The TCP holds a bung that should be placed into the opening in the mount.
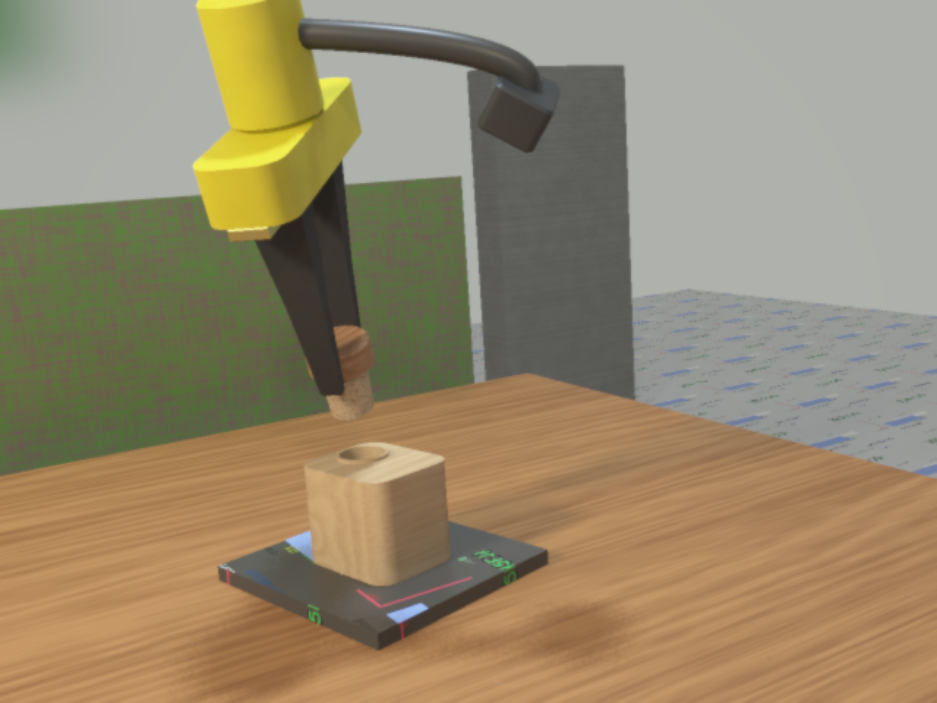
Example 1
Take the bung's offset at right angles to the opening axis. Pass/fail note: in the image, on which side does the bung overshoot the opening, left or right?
Left

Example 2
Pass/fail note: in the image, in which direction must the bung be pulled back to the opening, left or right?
Right

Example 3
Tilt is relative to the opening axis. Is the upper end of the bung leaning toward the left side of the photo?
Yes

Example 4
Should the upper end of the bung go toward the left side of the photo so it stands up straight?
No

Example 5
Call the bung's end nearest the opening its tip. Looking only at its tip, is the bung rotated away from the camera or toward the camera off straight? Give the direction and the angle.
Away from the camera, 19°
